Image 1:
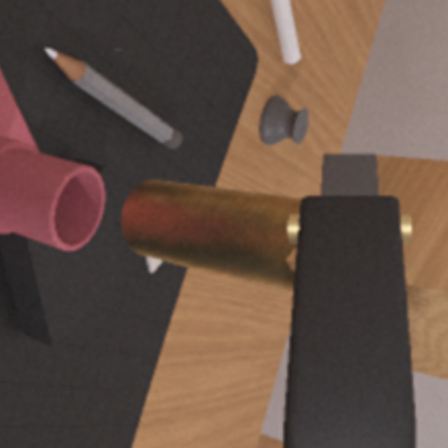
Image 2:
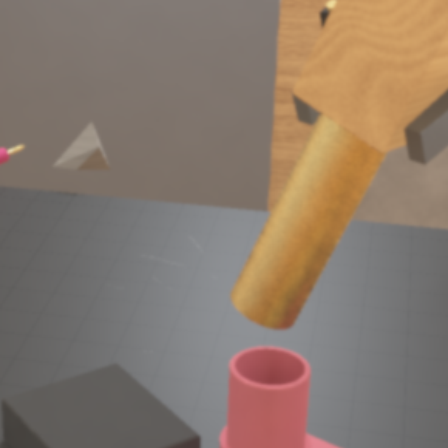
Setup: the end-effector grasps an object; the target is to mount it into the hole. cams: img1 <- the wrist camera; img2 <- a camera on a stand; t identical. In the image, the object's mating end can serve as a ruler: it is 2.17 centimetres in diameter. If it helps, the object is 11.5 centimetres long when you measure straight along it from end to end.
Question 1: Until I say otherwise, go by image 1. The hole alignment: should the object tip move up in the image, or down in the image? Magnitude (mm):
down, 3.7 mm

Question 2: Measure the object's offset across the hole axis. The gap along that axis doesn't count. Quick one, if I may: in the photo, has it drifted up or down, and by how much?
Up, 3.7 mm

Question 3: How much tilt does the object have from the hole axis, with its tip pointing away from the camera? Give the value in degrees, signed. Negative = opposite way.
21

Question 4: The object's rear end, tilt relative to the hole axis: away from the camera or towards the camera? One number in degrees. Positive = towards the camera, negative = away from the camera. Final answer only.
21

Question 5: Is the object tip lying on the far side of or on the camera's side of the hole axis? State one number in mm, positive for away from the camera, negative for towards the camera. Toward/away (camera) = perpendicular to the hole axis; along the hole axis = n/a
3.3
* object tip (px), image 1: (152, 218)
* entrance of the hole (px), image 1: (79, 209)
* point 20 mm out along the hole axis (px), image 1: (133, 226)
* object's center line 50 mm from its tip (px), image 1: (283, 242)
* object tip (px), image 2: (262, 306)
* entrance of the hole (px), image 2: (270, 366)
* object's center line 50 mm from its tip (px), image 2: (332, 173)
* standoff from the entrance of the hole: 23.3 mm
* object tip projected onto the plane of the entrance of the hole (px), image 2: (259, 371)
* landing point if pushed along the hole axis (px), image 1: (88, 199)
